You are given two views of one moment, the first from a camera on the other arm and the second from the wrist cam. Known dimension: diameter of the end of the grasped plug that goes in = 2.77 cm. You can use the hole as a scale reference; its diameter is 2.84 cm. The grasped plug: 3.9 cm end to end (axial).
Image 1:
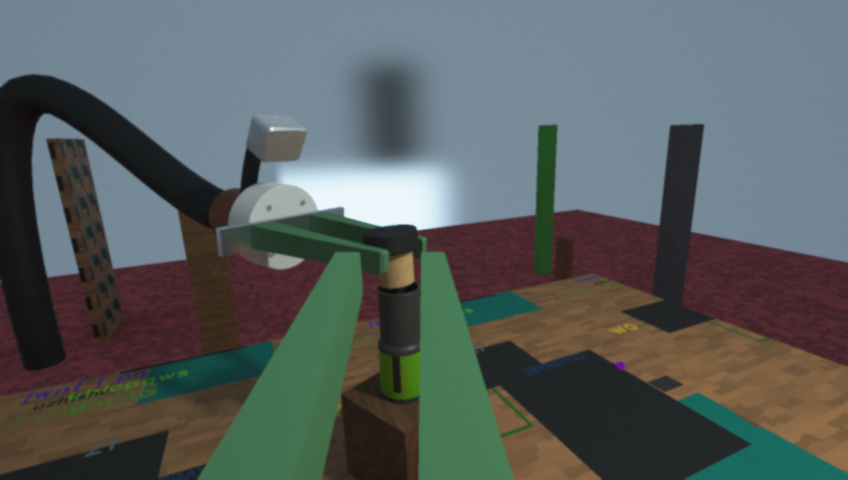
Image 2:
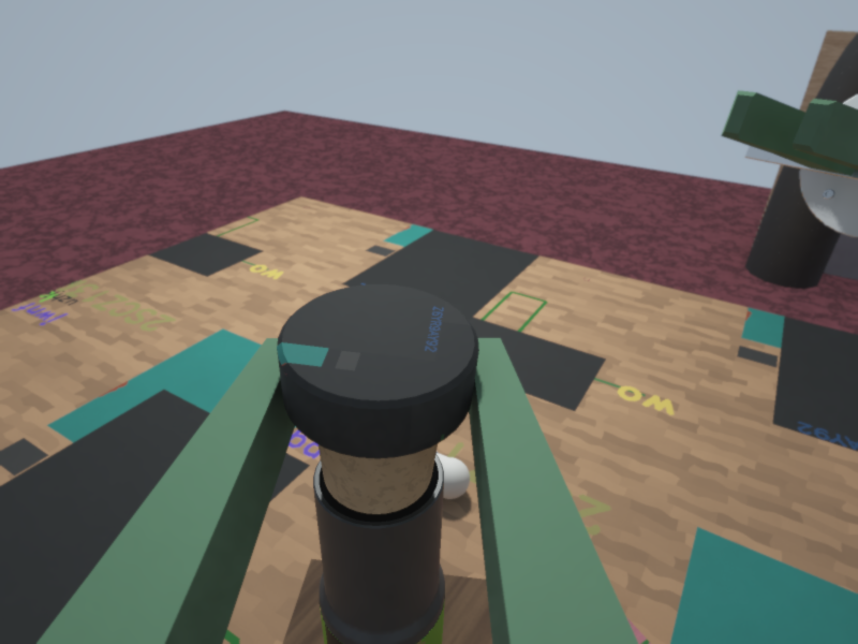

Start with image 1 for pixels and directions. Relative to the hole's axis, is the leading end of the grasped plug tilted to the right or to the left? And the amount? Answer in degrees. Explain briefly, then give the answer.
Leading end at (396, 282)
30 mm back along its center line: (391, 241)
If it were straight, that would be at (394, 241)
The difference has a component of 3.7 px to the left
At about 1.42 px/mm, that's 3.7 / 1.42 = 2.6 mm
Its upper end leans asin(2.6 / 30) = 5° that way, so its leading end points to the right
So: 5 deg right
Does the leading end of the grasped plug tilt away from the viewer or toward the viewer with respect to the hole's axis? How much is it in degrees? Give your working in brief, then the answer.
If it were straight, the grasped plug would be seen about 70° from end-on
It's seen about 72° from end-on
Its upper end leans 72 - 70 = 2° away from the viewer, so its leading end points toward the viewer
So: 2 deg toward
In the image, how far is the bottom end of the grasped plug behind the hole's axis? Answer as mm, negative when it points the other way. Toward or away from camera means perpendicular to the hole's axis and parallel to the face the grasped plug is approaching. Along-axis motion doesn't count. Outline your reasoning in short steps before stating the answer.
Image 1: leading end at (396, 282), hole at (398, 287)
Image 2: leading end at (378, 467), hole at (379, 473)
Let g be the gap along the axis, d the offset away from image 1's camera, and s the offset to the right in image 1
s ≈ -1.1 mm
In image 1 it looks 3.6 mm out along the axis: 0.94 g + 0.35 d = 3.6
In image 2 it looks -0.2 mm across the axis (right is positive): -0.83 d - 0.56 s = -0.2
Solving: g = 3.5 mm, d = 1.0 mm
So: +1.0
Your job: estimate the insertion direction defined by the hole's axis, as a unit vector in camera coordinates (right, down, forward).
[0.03, 0.97, 0.24]
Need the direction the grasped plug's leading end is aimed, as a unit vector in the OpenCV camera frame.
[0.12, 0.97, 0.22]
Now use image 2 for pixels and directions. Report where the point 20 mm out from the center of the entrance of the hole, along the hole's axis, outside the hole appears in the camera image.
(377, 407)
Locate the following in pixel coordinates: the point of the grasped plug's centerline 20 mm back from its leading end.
(378, 405)
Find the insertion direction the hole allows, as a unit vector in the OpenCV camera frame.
[-0.02, 0.86, 0.51]
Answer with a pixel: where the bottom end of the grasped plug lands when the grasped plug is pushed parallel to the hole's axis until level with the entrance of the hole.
(378, 478)
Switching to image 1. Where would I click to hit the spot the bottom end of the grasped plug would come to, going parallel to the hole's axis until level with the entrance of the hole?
(397, 286)
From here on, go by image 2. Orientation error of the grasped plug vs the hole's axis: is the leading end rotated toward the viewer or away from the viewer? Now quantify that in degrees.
5 deg away
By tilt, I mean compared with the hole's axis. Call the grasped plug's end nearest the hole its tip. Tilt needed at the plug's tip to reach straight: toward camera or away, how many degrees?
Toward, 5°
